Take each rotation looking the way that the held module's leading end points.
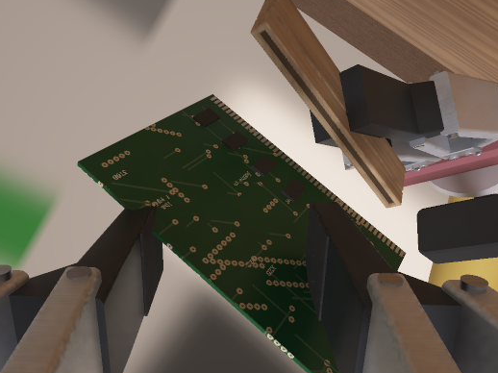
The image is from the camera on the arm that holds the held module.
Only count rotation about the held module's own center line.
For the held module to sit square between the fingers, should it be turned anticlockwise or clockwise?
Anticlockwise
